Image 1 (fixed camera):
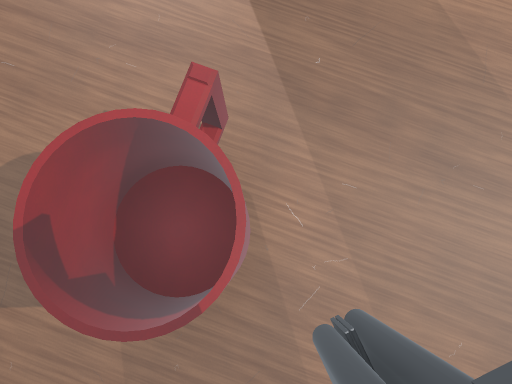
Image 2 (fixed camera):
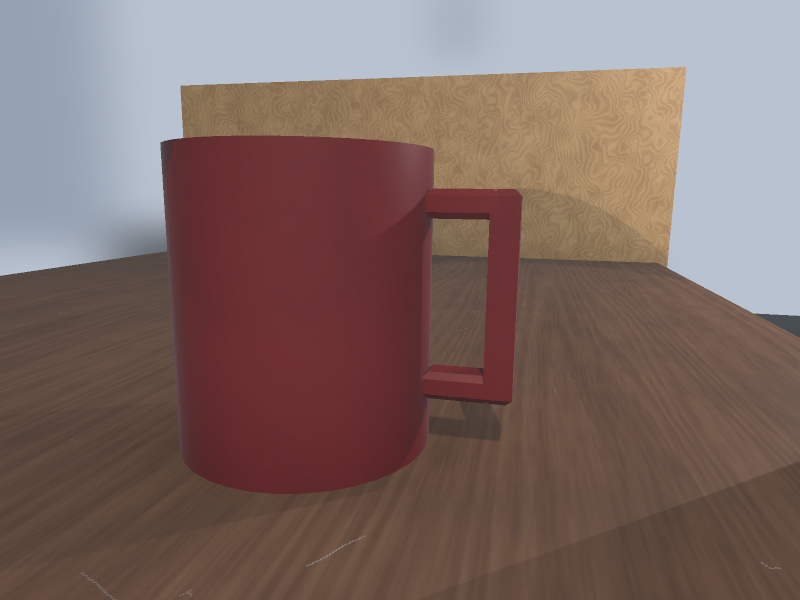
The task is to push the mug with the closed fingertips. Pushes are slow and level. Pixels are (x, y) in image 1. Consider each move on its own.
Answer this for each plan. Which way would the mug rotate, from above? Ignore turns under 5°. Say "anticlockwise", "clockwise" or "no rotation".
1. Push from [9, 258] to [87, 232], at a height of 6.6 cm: no rotation
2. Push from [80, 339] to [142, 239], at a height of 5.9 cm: no rotation
